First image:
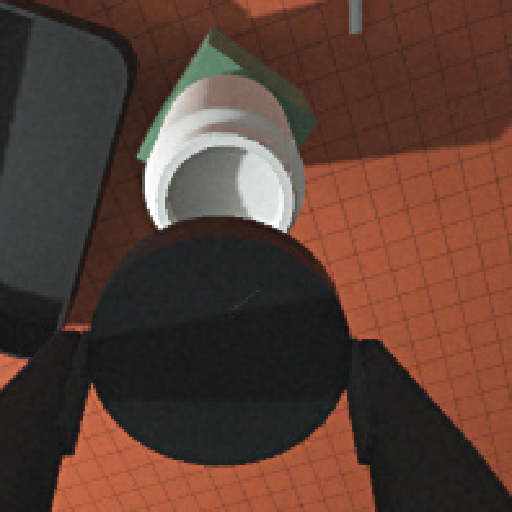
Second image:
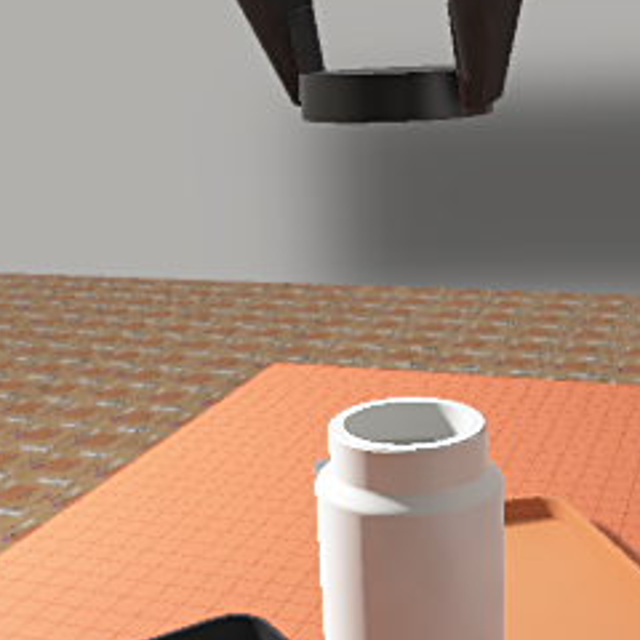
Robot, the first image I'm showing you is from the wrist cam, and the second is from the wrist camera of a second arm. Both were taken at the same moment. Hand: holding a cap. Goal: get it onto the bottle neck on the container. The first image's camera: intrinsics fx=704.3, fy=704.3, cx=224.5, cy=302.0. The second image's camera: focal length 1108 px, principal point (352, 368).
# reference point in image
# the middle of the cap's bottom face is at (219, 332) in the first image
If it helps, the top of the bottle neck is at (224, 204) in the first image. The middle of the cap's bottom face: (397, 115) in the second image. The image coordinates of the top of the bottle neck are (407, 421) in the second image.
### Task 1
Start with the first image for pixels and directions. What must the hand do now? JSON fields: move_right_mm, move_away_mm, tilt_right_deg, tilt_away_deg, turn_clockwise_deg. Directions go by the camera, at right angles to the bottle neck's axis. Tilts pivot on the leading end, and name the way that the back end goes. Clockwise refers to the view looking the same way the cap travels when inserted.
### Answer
{"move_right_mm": 0.2, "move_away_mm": 0.0, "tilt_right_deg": 0, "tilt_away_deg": 0, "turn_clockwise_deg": 0}
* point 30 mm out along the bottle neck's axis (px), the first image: (223, 236)
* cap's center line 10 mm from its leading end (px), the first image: (219, 356)
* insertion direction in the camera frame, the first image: [0.01, -0.43, 0.90]
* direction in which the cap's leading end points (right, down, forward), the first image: [0.01, -0.43, 0.90]
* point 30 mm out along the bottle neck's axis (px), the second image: (404, 322)
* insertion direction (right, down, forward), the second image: [0.04, 0.96, 0.29]
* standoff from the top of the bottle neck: 87.9 mm
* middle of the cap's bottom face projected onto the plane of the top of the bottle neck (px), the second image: (406, 421)
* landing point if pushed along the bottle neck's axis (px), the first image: (223, 204)
